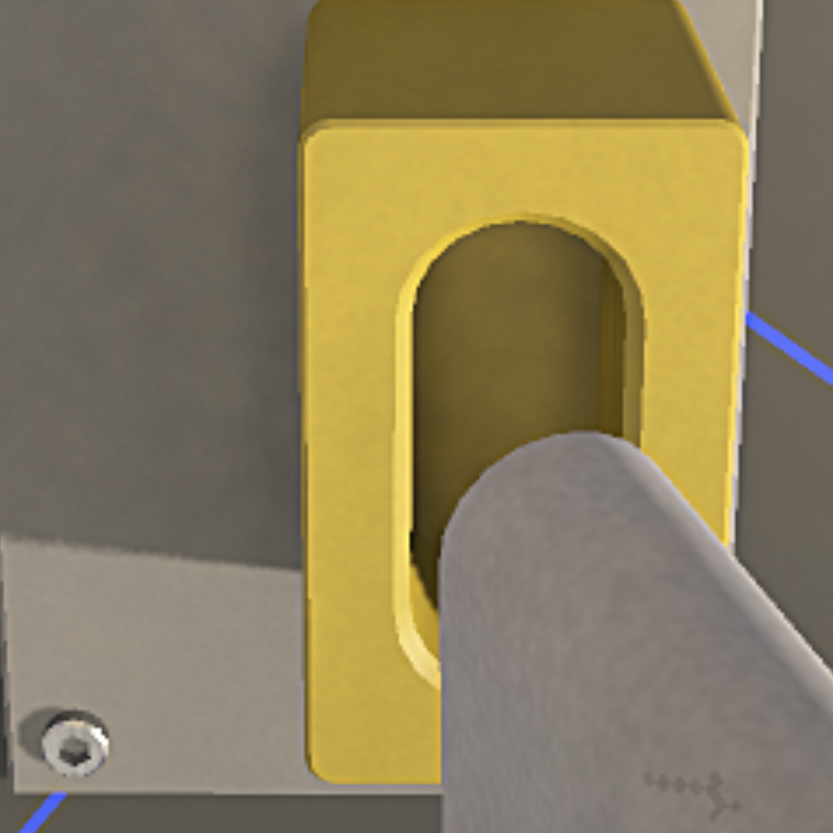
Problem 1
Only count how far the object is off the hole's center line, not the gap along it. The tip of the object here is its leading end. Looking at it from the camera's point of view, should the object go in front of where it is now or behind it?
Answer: behind

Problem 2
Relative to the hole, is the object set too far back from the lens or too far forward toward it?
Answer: Too far forward toward the lens, 4.2 mm.

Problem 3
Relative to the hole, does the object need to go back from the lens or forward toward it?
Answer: Back from the lens, 4.2 mm.

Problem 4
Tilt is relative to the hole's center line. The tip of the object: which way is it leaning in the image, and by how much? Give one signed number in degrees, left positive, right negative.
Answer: 18°

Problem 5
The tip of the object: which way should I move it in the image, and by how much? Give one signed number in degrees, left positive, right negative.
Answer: -18°

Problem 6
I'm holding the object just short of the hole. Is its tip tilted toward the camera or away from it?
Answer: Toward the camera.

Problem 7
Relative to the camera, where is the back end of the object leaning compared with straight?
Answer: Away from the camera
